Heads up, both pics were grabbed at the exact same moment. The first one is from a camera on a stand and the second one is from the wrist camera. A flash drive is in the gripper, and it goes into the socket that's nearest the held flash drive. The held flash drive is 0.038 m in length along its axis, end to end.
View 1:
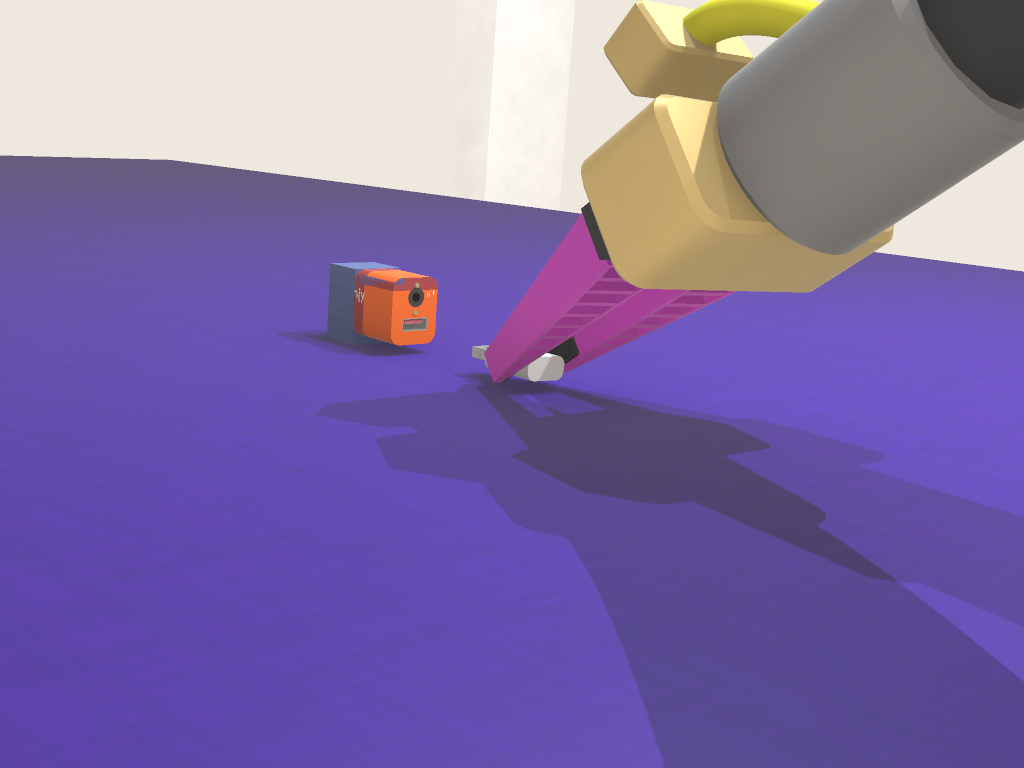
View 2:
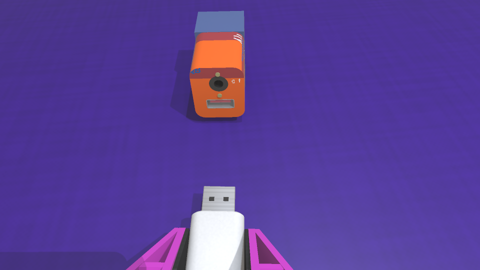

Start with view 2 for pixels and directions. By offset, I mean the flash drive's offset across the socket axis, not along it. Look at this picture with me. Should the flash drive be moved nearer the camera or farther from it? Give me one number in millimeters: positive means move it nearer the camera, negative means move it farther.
+3.4 mm
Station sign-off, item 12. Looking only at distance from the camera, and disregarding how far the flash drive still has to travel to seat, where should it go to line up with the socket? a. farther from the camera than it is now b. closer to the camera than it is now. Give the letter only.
b
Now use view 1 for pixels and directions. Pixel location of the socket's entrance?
(414, 324)
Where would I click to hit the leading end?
(483, 351)
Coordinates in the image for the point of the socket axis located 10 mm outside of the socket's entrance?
(428, 328)
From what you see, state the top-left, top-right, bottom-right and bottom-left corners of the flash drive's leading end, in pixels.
(472, 345), (495, 345), (493, 356), (471, 356)
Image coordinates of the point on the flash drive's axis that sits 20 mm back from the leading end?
(515, 360)
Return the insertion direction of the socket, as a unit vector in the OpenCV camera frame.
[-0.65, -0.20, 0.73]
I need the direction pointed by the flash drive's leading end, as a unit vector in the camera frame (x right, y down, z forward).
[-0.65, -0.20, 0.73]
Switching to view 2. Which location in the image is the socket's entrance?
(220, 103)
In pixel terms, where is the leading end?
(219, 189)
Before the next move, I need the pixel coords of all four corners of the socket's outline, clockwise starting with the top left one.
(206, 100), (233, 99), (233, 107), (207, 107)
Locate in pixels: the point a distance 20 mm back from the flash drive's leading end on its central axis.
(216, 238)
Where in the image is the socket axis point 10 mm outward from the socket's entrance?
(219, 118)
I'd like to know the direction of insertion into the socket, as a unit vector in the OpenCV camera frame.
[0.00, -0.74, 0.67]
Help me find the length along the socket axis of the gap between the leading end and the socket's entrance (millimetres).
44.9
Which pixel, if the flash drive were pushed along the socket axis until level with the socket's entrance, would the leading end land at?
(224, 109)
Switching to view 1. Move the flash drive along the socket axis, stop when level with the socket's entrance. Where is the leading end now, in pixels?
(417, 332)
